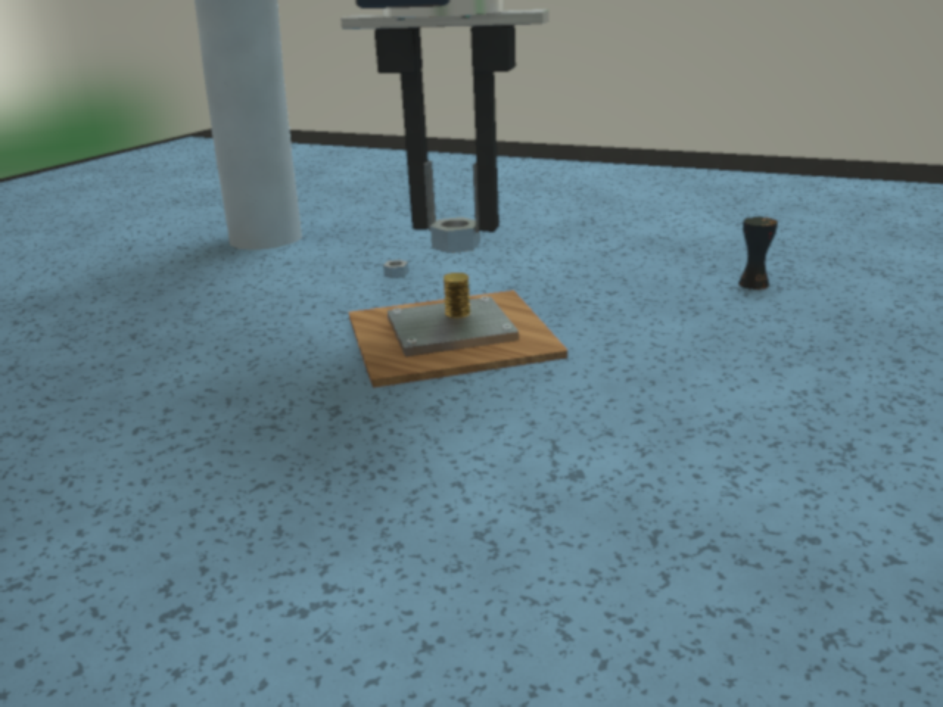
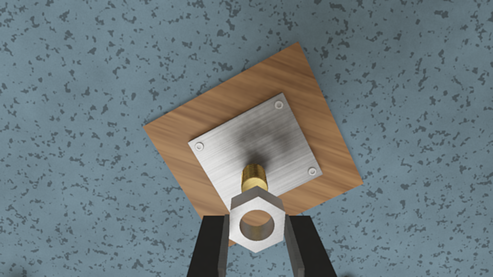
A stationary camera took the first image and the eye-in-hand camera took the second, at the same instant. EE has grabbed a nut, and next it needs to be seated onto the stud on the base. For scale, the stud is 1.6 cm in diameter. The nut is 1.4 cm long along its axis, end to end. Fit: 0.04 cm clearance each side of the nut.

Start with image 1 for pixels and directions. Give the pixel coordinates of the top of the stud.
(455, 276)
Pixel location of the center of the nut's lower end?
(456, 246)
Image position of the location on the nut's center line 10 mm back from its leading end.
(455, 229)
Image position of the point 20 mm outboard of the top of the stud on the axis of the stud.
(454, 243)
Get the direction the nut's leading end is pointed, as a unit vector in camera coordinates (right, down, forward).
[0.04, 0.91, 0.42]
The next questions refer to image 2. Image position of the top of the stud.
(254, 189)
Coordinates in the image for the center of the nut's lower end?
(255, 211)
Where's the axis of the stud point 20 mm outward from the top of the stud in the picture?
(256, 206)
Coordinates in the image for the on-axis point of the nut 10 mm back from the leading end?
(256, 221)
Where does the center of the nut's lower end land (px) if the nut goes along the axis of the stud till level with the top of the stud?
(254, 197)
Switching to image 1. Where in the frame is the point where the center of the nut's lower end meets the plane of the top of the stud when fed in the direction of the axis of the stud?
(457, 273)
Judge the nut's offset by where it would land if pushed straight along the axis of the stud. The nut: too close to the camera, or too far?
Too far
